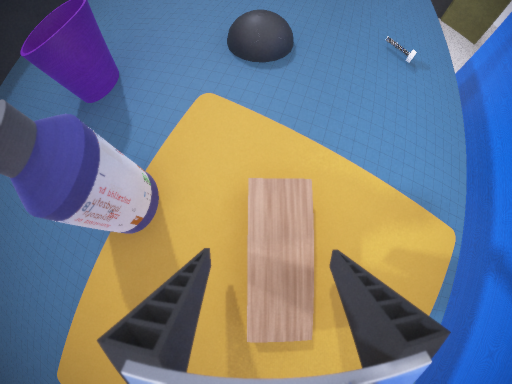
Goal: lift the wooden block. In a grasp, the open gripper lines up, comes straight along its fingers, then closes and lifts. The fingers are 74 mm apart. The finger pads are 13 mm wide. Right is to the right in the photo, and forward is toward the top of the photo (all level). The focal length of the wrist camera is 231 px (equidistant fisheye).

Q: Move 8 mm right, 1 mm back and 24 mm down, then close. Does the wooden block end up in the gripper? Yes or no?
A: Yes

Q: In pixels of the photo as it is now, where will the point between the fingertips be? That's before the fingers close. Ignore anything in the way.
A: (281, 257)

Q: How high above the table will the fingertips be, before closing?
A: 9 mm
